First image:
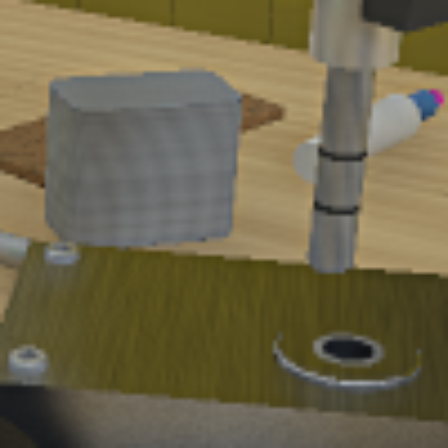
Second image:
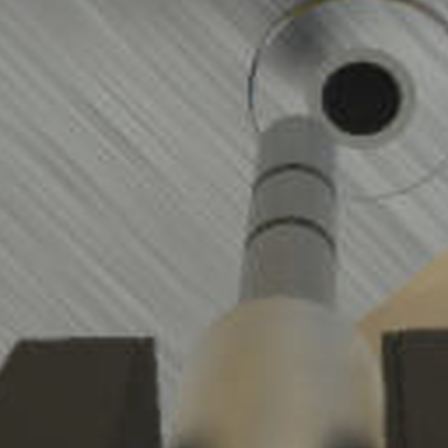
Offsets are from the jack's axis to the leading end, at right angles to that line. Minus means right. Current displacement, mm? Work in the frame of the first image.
3.7 mm
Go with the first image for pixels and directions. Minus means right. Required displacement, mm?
-3.7 mm
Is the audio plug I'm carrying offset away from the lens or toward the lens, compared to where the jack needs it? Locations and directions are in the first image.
It's offset away from the lens.
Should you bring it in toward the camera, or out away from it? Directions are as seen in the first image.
In toward the camera
